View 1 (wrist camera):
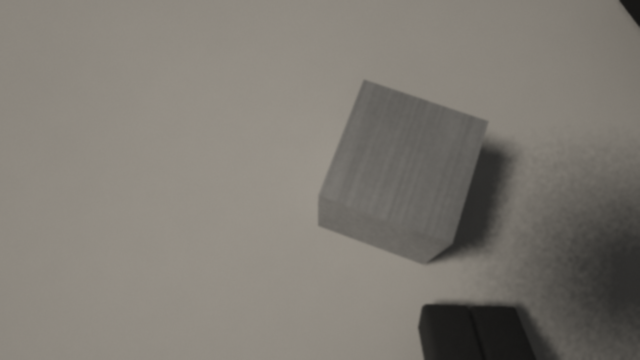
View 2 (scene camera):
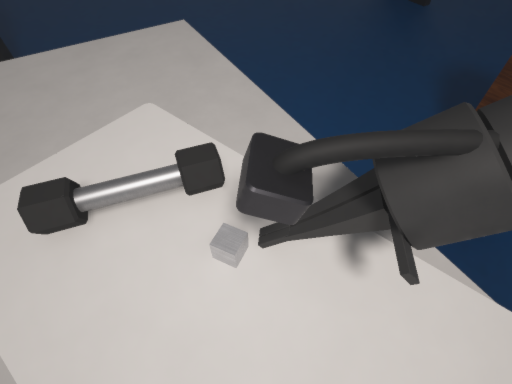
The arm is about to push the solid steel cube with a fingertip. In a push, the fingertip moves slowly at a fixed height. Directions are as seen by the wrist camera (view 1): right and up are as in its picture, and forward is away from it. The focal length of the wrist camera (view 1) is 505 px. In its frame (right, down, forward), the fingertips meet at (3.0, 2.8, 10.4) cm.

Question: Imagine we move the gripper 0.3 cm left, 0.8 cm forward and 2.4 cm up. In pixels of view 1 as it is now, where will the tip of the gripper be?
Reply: (442, 197)

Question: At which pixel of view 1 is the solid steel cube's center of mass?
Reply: (395, 178)

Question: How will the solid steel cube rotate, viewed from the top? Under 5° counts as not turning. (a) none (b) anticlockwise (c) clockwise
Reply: b
